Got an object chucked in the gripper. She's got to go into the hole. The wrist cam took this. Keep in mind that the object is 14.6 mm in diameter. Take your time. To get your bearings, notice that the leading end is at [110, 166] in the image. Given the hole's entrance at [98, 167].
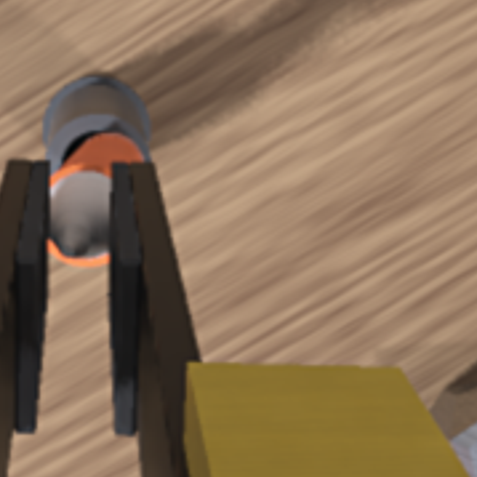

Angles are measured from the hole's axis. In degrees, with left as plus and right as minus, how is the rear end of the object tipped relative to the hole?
+4°
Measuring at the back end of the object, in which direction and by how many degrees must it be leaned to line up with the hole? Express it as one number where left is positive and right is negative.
-4°
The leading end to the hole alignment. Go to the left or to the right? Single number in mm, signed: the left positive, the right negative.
2.6
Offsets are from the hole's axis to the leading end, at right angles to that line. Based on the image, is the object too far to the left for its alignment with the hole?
No
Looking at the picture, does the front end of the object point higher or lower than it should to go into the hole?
lower
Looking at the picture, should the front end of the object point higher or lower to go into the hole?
higher
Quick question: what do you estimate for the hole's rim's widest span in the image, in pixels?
75 px
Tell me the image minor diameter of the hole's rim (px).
73 px
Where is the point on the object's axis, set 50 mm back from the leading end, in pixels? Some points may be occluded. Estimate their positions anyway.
[98, 190]
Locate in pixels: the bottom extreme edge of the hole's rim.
[97, 203]
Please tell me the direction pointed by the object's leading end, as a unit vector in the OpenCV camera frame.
[0.07, -0.04, 1.00]
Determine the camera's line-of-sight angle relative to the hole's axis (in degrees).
13°
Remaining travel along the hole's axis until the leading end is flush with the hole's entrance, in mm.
Hard to tell when looking along the axis: roughly 0 to 21 mm. A look from the side would settle it.
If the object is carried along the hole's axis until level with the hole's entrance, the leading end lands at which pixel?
[110, 163]
